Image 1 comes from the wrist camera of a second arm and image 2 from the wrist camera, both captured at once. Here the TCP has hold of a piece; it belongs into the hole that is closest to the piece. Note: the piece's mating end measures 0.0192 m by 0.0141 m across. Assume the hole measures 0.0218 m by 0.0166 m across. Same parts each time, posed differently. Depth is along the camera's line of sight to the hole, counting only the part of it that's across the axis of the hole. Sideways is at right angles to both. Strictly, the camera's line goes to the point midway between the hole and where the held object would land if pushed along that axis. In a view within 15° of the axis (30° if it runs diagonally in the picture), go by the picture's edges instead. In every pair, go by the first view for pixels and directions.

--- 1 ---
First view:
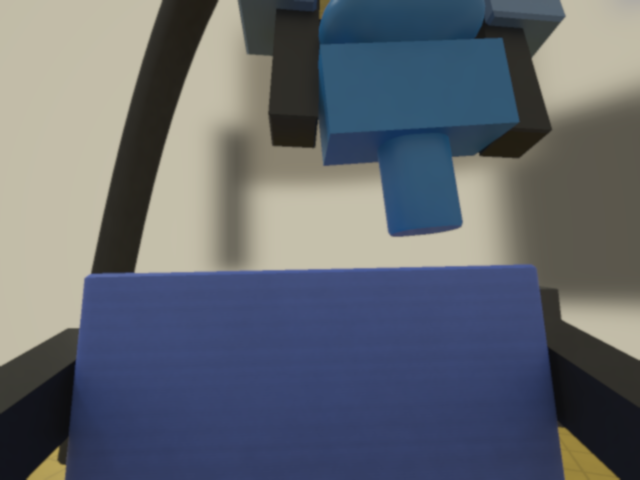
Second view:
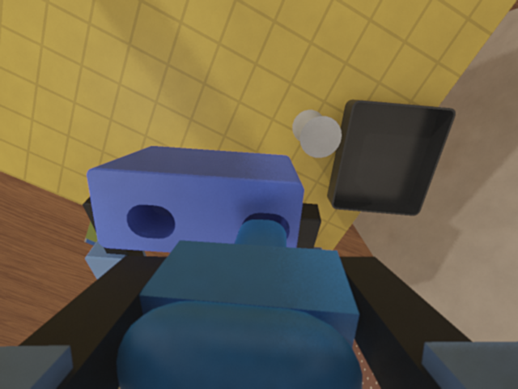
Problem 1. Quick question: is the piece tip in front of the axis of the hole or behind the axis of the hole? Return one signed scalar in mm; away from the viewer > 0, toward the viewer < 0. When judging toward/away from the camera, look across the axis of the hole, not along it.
2.5
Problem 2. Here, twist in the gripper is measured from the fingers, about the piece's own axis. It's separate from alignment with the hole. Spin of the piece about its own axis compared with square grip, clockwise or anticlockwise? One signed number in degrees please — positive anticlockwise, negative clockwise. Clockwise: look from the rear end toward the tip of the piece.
0.1
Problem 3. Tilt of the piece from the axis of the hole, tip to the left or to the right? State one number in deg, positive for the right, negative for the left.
3.8
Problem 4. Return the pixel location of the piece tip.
(425, 231)
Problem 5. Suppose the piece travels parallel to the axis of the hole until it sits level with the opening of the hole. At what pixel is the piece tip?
(428, 271)
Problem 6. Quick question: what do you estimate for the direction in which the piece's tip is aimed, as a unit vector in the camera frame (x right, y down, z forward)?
[0.10, 0.98, -0.14]

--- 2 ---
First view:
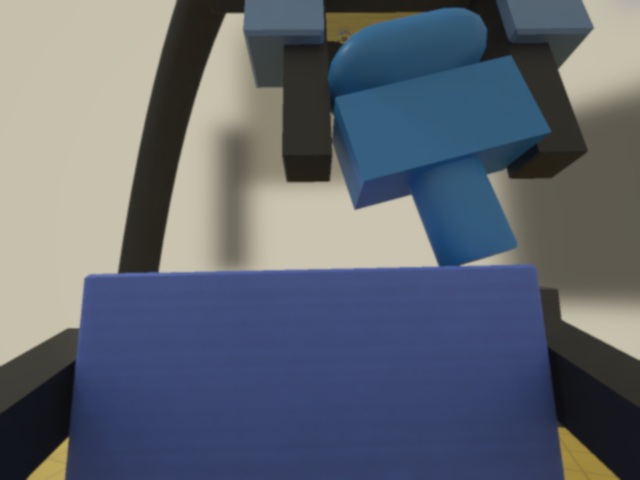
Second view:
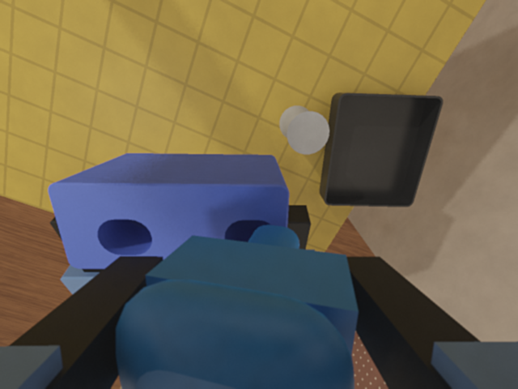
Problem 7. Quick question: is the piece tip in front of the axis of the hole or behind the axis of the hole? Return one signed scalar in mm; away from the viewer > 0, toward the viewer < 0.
4.4
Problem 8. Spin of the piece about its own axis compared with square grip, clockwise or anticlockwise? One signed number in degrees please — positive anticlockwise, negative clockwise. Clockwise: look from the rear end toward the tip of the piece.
-0.7
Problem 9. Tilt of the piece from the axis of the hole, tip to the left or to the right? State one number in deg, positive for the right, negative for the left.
15.2
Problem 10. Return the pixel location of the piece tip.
(478, 259)
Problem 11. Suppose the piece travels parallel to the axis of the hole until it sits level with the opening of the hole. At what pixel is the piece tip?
(479, 269)
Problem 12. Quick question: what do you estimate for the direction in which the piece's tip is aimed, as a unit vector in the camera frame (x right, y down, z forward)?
[0.27, 0.93, -0.24]

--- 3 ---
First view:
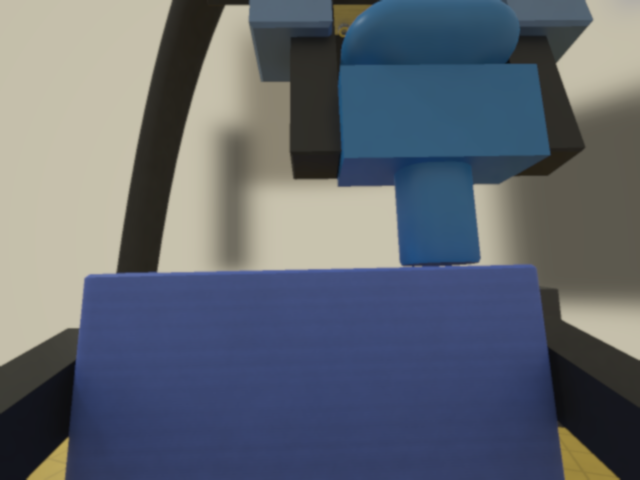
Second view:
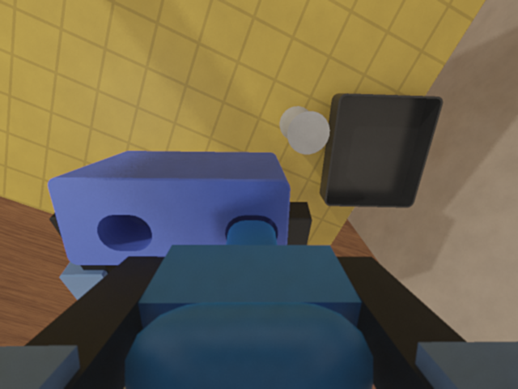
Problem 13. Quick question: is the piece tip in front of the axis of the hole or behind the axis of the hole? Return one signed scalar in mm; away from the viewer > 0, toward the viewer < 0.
0.0
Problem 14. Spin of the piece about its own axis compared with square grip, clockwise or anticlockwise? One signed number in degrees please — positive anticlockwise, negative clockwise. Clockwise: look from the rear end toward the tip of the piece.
0.0
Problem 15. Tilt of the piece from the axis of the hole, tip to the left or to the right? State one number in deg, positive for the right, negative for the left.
0.0
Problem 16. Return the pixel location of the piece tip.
(439, 264)
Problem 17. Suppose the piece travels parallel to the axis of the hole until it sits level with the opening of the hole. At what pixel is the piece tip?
(439, 270)
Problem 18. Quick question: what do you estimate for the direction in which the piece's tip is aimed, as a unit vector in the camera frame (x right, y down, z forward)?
[0.02, 0.99, -0.16]

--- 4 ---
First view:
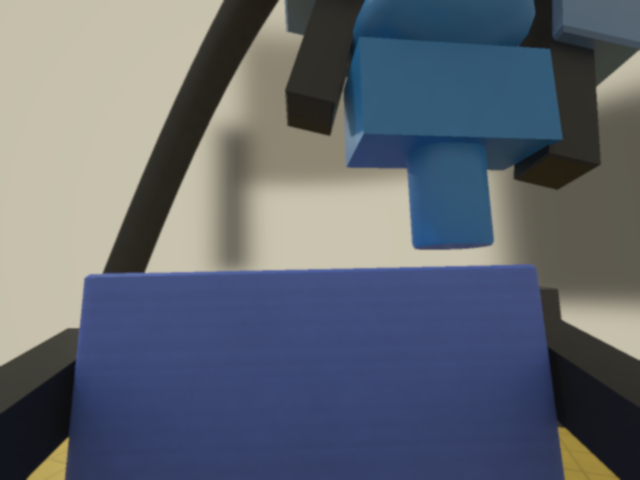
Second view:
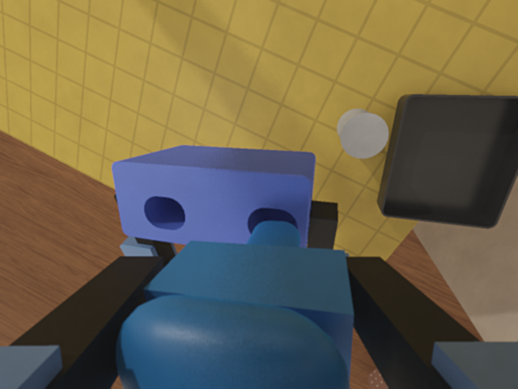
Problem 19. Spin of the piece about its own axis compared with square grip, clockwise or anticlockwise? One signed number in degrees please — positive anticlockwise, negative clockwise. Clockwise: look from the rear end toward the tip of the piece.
5.2
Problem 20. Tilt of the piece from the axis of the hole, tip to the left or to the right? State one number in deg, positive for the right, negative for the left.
-0.5
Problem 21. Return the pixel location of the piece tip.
(452, 246)
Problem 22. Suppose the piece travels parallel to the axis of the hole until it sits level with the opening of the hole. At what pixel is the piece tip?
(454, 269)
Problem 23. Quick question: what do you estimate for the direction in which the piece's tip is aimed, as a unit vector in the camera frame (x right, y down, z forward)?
[0.02, 0.99, -0.14]

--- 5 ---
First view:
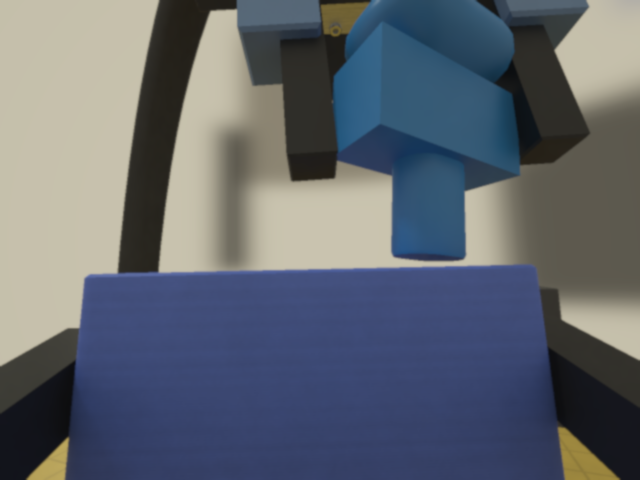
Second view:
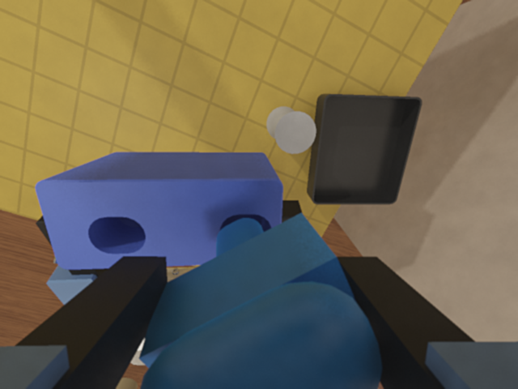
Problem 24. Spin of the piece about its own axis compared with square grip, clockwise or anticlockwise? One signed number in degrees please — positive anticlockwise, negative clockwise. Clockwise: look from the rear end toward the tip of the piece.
27.0
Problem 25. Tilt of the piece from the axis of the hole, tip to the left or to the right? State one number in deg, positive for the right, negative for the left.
-4.0
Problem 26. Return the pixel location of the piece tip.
(428, 258)
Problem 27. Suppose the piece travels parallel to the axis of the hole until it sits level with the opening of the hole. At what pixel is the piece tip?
(429, 270)
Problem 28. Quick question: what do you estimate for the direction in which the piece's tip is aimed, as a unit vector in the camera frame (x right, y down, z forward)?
[-0.05, 0.99, -0.16]

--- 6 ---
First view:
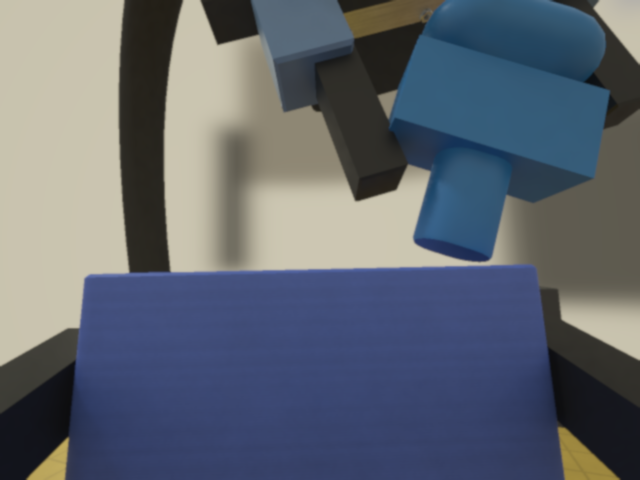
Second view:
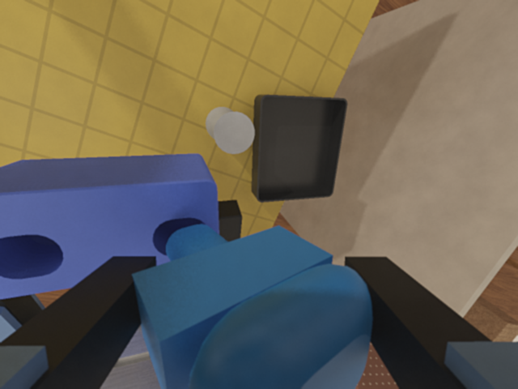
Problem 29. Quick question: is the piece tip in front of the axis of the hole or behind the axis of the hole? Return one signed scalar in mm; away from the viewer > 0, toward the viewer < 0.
1.3
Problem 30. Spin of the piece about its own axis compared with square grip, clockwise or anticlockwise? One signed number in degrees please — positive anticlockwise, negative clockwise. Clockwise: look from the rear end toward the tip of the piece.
0.3
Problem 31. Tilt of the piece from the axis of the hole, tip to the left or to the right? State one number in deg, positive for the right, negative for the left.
-17.4
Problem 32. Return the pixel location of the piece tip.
(450, 250)
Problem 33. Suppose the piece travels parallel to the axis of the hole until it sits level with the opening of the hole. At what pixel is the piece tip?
(451, 270)
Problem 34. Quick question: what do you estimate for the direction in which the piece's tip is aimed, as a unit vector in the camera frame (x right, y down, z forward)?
[-0.31, 0.94, -0.17]
